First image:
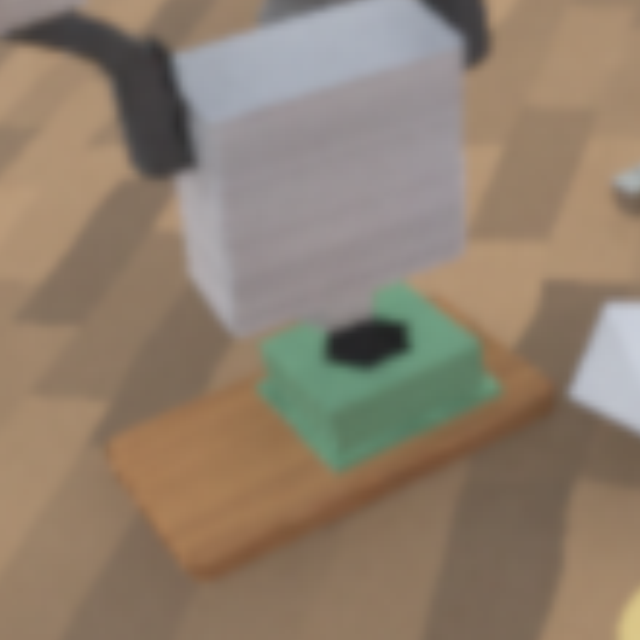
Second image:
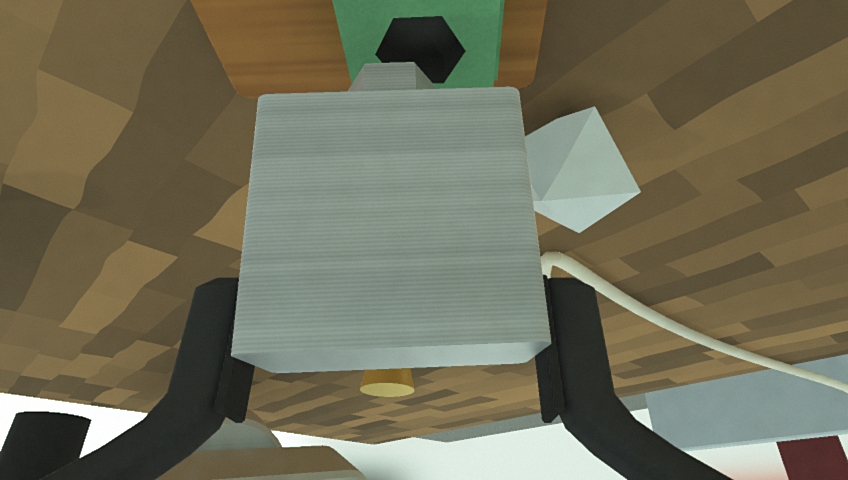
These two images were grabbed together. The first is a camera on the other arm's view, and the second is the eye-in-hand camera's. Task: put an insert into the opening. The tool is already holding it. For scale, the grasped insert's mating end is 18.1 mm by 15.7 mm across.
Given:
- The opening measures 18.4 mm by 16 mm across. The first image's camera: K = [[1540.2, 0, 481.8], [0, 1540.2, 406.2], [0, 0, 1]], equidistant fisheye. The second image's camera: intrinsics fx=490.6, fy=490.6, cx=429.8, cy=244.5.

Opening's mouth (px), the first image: [367, 342]
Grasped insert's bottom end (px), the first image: [330, 299]
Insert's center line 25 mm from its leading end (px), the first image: [321, 183]
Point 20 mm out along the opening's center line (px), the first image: [349, 247]
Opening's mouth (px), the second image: [420, 52]
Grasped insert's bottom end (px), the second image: [392, 90]
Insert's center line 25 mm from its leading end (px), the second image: [394, 209]
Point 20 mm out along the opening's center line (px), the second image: [419, 125]
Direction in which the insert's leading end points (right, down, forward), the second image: [-0.04, -0.93, 0.36]
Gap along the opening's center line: 11 mm
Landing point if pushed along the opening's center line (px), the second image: [394, 51]
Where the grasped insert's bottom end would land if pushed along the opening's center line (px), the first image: [341, 352]

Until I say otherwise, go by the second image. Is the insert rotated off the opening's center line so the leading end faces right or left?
Left

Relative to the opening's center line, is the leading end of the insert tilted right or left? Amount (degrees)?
3° left

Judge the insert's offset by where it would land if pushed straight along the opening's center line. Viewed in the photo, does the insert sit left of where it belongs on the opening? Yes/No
Yes

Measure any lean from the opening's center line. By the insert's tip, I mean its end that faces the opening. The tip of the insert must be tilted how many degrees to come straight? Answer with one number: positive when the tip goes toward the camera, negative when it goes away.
-9°

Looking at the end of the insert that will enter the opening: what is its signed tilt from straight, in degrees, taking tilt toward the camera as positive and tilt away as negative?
9°

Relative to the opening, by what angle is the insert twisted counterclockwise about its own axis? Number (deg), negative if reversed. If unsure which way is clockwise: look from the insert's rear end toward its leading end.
-3
